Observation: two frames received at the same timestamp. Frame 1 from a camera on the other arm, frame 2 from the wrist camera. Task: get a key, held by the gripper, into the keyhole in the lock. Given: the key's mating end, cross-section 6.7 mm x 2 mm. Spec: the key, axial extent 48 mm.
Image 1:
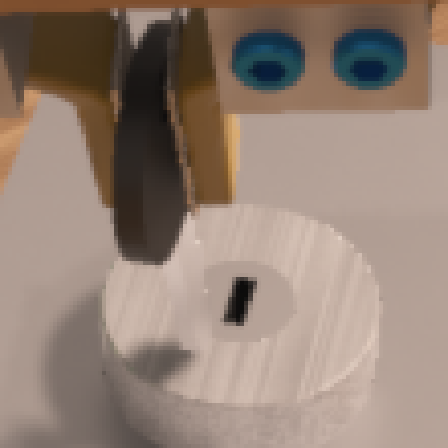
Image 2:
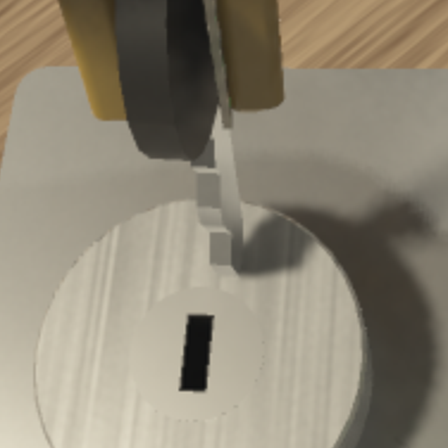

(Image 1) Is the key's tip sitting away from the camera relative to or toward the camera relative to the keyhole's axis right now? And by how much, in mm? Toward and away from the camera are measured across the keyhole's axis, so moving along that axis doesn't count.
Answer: toward, 7.2 mm

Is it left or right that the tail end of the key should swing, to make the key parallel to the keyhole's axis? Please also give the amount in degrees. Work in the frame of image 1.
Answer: right, 6°

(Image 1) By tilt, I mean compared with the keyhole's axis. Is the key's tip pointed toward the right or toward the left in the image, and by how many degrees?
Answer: Toward the right, 6°

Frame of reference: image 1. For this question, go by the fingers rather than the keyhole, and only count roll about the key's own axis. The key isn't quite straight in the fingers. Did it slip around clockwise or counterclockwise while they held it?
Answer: It slipped around clockwise, 9 degrees.

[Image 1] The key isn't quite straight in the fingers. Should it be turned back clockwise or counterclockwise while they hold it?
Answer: It should be turned back counterclockwise, 9 degrees.

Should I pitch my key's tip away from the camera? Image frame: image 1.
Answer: No.
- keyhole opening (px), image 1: x=239, y=300
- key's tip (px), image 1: x=200, y=338
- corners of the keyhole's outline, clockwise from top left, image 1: x=235, y=276, x=257, y=279, x=244, y=326, x=221, y=322
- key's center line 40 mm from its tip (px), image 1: x=154, y=122
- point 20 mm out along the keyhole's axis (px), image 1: x=242, y=169
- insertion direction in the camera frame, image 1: [0.02, 0.59, 0.81]
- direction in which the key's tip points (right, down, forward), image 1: [0.13, 0.41, 0.90]
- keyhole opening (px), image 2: x=196, y=352
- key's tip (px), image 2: x=230, y=267
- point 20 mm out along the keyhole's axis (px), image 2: x=143, y=292
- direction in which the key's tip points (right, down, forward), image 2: [0.03, 0.60, 0.80]
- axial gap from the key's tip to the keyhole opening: 1.6 mm
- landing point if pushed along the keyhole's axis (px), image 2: x=233, y=272
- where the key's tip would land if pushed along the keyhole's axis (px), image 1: x=200, y=348
